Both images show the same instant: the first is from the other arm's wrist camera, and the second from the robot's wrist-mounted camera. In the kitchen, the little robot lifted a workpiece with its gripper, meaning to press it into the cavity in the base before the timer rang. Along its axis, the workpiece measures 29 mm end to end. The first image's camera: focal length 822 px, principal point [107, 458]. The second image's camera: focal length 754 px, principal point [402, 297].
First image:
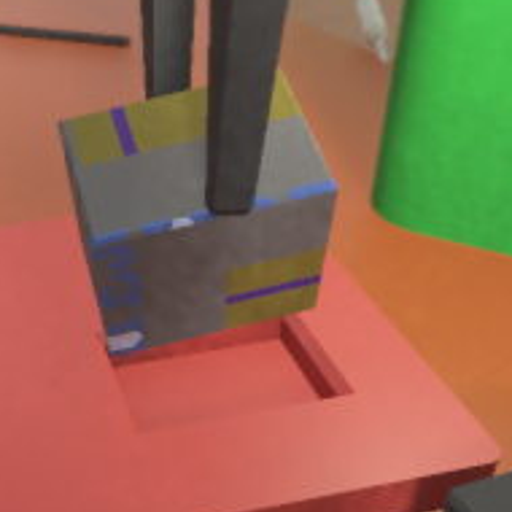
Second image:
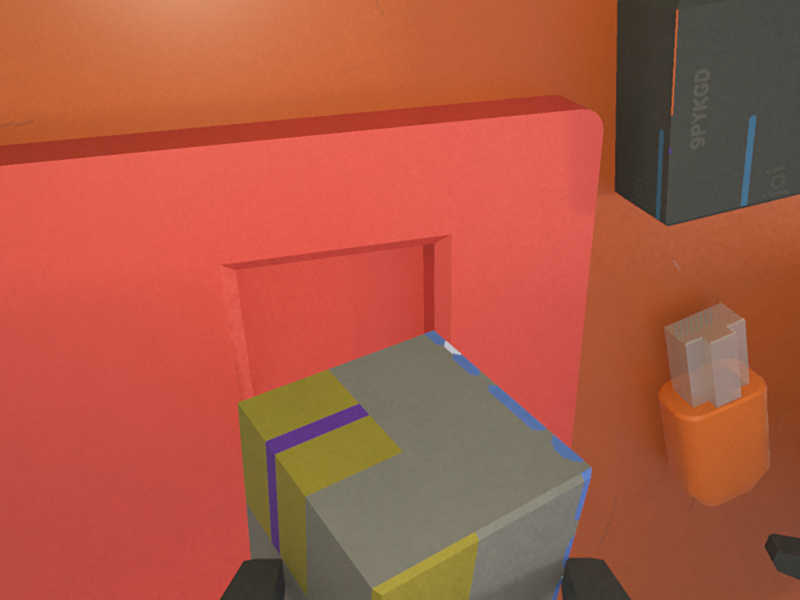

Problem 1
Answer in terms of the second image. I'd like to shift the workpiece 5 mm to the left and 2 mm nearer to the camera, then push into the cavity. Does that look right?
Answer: No. That move goes the wrong way. Tilt the workpiece's back end 17 degrees to the left and 11 degrees nearer to the camera, pivoting on its leading end. Shift the workpiece 5 mm to the right and 2 mm nearer to the camera. Then push it straight in.
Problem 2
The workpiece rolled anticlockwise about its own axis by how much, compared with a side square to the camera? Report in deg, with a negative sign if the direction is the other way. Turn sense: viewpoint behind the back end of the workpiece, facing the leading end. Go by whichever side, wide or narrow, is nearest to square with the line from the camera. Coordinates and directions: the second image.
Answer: -26
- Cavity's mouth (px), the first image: [215, 361]
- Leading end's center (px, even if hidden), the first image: [193, 276]
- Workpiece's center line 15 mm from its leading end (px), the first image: [192, 217]
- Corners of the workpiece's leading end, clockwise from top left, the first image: [85, 246], [266, 202], [310, 308], [114, 355]
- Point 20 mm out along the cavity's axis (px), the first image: [219, 268]
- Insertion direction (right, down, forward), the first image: [0.05, 0.74, 0.67]
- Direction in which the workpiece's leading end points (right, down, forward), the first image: [0.11, 0.45, 0.88]
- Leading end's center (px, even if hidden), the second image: [338, 467]
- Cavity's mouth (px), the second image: [348, 375]
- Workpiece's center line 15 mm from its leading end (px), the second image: [402, 547]
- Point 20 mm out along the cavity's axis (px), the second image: [379, 459]
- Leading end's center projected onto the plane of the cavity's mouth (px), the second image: [318, 398]
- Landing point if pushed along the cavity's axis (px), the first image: [192, 350]
